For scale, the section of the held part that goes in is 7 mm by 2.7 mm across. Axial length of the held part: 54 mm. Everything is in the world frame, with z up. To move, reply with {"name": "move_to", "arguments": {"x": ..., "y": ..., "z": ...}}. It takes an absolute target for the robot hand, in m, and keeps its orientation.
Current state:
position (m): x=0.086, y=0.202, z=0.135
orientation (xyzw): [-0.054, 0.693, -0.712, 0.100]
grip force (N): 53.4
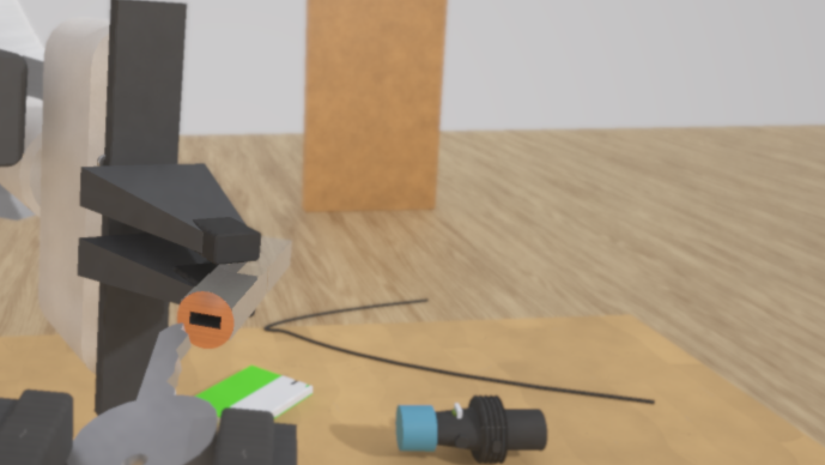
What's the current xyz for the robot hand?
x=0.086, y=0.202, z=0.135
